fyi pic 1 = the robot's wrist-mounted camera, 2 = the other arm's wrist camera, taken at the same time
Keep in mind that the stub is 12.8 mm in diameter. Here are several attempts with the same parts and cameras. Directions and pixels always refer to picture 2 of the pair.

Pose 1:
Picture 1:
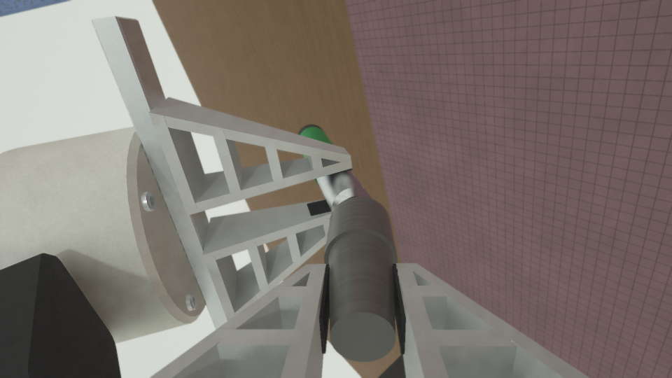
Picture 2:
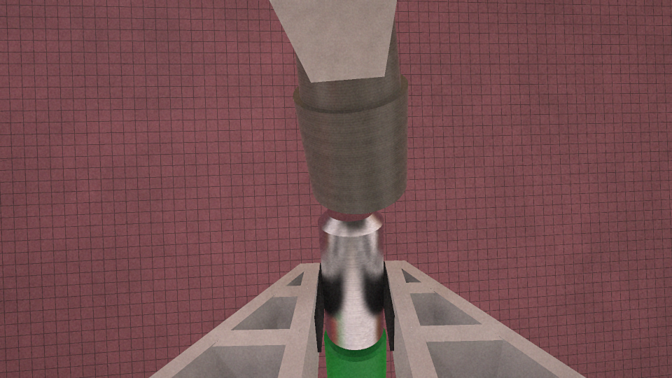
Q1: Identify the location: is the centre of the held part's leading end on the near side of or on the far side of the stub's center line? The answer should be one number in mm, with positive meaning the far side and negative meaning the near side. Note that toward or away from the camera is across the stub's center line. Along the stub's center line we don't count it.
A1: -0.1
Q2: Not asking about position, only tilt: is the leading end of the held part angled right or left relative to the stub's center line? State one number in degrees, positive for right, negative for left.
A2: 3
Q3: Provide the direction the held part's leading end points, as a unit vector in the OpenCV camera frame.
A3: [0.12, 0.78, 0.61]

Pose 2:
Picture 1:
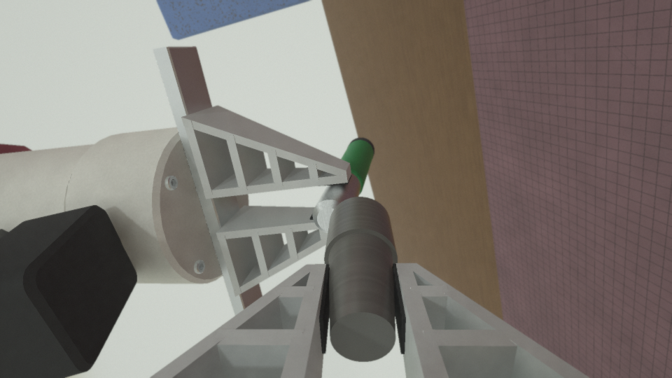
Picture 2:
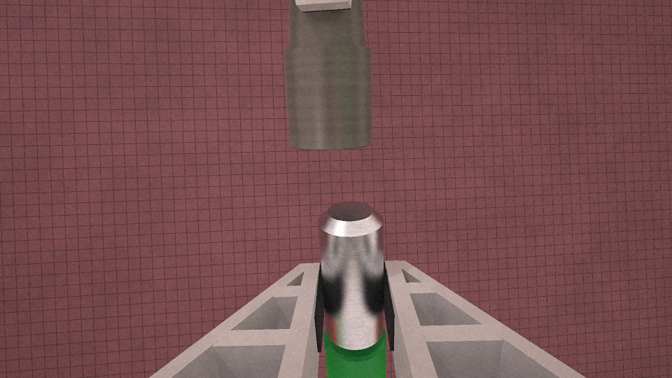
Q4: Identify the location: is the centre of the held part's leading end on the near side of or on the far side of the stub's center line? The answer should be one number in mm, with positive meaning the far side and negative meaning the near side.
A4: 11.6
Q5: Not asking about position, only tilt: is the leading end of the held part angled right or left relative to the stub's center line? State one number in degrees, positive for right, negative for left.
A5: -1
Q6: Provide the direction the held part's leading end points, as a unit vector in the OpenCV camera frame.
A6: [0.03, 0.97, 0.25]

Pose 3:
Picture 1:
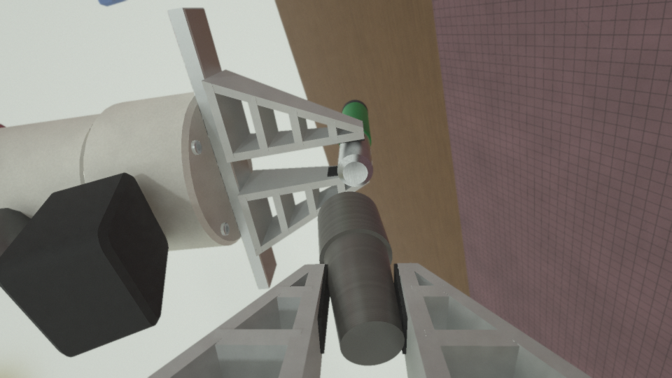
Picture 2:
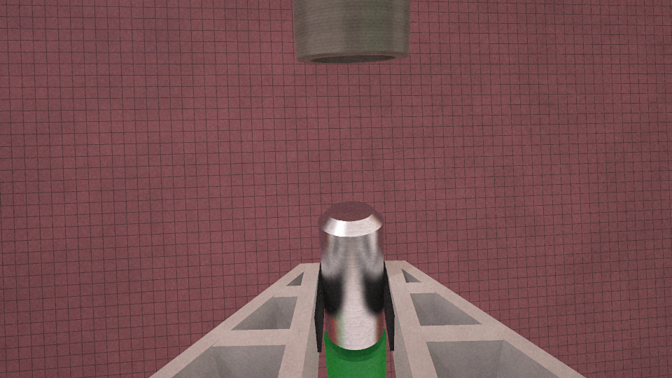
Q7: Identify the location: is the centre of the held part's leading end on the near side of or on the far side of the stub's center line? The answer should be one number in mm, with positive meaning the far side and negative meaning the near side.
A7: -2.2
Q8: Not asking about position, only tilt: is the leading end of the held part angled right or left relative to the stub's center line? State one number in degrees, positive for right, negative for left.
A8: -1
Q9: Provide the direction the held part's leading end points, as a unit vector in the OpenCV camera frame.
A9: [0.03, 0.96, 0.28]

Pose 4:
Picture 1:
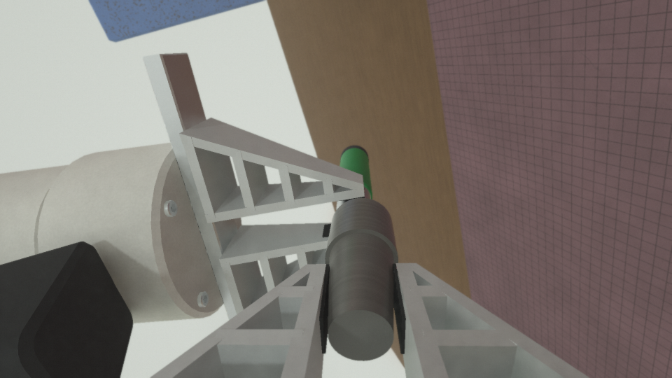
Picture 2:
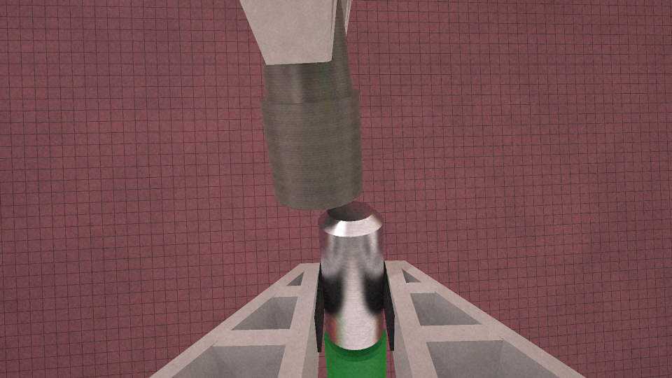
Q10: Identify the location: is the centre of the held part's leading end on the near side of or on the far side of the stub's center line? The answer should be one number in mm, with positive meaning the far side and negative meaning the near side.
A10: 3.3
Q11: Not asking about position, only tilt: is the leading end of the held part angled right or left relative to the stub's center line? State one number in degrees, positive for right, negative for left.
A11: 1
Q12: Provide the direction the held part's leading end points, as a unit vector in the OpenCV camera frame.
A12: [0.07, 0.91, 0.40]

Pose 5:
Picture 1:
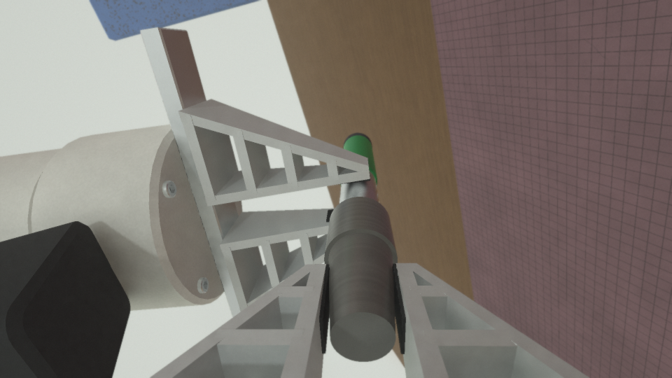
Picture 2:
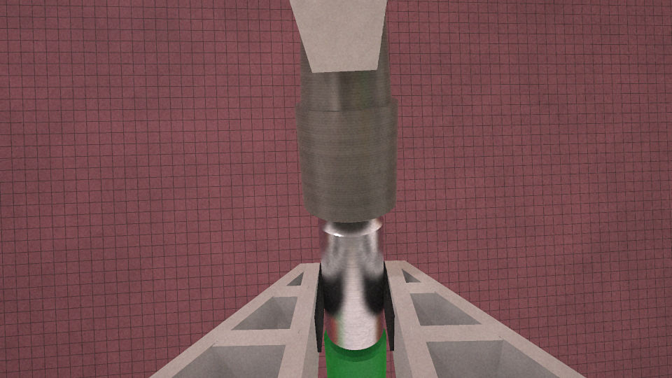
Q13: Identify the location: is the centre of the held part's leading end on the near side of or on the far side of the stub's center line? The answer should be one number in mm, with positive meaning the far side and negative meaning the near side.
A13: 0.0
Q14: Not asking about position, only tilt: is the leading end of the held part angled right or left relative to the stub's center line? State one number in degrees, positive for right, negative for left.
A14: 0
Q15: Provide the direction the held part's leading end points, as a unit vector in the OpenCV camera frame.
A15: [0.05, 0.92, 0.38]
